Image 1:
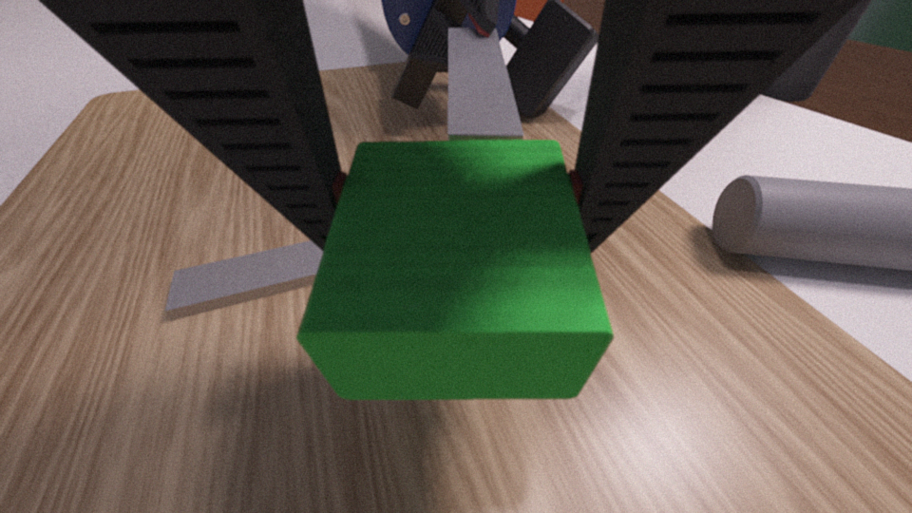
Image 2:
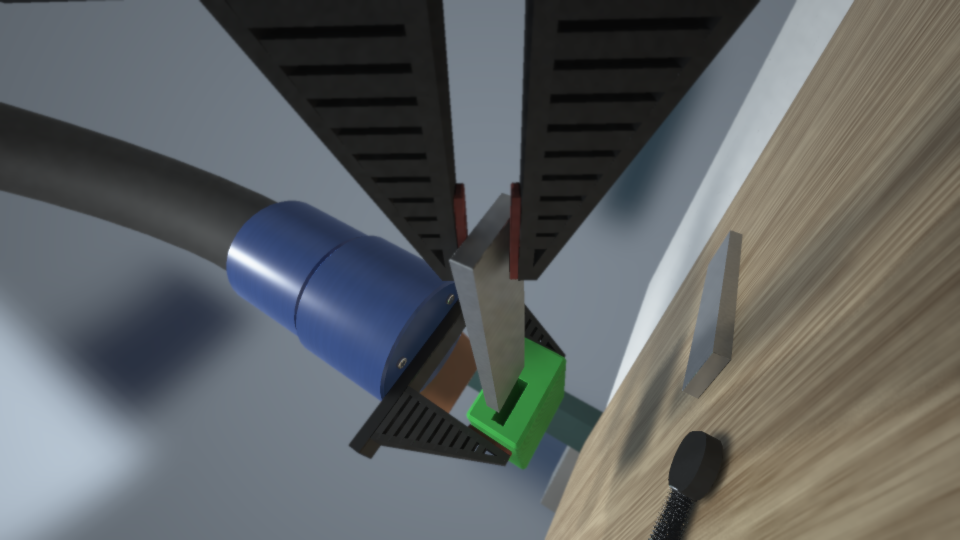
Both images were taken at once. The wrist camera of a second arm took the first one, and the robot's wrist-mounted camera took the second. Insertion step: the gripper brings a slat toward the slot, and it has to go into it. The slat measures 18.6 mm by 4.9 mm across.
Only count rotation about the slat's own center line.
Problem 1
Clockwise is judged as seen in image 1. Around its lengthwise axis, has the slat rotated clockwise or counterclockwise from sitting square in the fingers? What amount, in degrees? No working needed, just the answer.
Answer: counterclockwise, 30 degrees
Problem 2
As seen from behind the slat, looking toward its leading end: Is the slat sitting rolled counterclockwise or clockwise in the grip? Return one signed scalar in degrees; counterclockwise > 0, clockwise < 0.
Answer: -30
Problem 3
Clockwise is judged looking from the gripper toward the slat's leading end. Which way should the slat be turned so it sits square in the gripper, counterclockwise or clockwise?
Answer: counterclockwise
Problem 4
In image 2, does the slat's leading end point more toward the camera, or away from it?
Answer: away
